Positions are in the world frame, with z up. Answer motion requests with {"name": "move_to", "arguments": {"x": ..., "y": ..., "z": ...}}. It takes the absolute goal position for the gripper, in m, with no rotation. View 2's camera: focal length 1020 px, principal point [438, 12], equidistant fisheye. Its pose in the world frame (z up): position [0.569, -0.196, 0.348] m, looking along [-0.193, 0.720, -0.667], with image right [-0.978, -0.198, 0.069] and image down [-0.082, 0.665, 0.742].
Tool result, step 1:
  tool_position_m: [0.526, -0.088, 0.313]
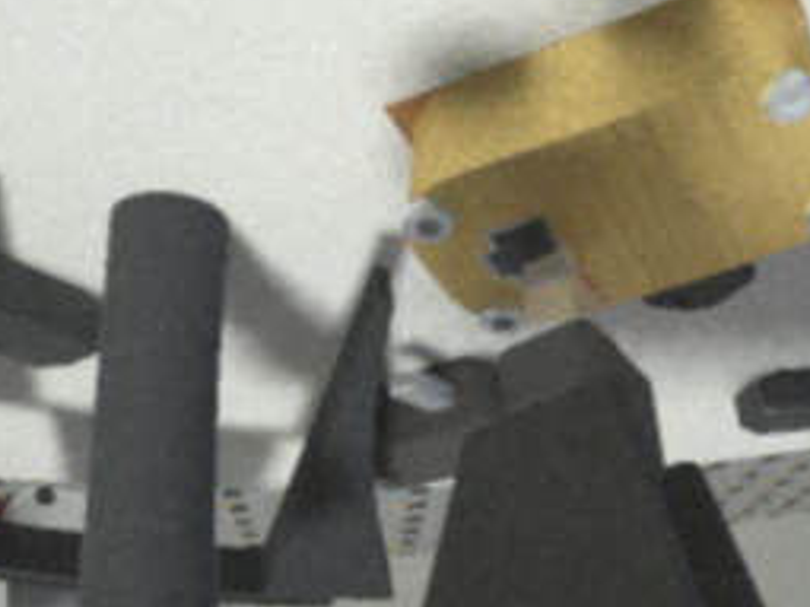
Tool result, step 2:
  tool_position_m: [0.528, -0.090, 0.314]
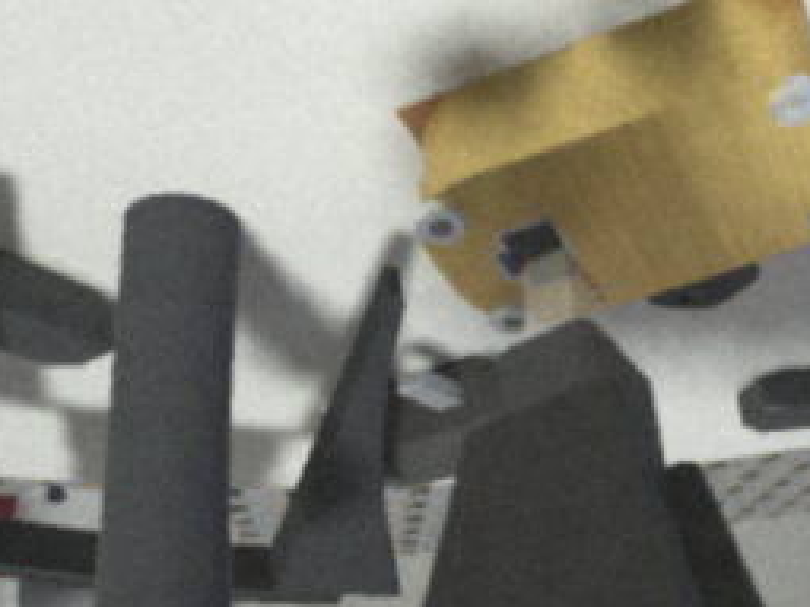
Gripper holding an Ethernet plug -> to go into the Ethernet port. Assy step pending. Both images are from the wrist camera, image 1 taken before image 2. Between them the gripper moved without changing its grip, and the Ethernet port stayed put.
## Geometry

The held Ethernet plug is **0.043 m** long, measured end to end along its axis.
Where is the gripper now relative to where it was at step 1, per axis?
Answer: [0.002, -0.002, 0.001]
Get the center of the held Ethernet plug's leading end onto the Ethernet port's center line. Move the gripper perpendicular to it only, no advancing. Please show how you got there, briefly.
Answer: Now at [0.528, -0.090, 0.314]
Move by [0.002, 0.003, 0.000]
x: 0.528 + 0.002 = 0.530
y: -0.090 + 0.003 = -0.087
z: 0.314 + 0.000 = 0.314
Answer: {"name": "move_to", "arguments": {"x": 0.530, "y": -0.087, "z": 0.314}}
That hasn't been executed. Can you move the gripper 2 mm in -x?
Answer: {"name": "move_to", "arguments": {"x": 0.526, "y": -0.090, "z": 0.314}}
